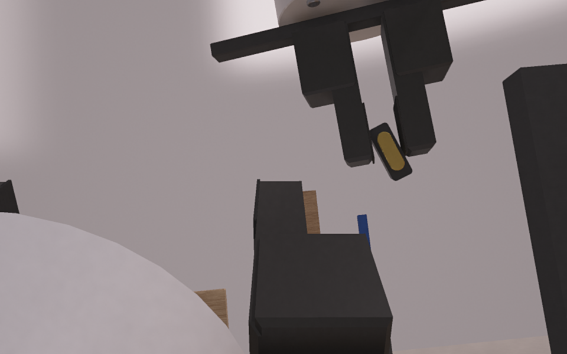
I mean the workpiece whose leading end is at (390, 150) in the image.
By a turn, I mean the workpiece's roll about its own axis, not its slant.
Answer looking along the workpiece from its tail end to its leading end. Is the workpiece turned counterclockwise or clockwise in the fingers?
clockwise
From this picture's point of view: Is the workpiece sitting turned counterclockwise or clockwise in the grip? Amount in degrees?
17° counterclockwise
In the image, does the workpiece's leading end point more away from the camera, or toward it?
toward
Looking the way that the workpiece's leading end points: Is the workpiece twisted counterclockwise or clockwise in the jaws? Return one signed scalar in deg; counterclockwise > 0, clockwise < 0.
-17
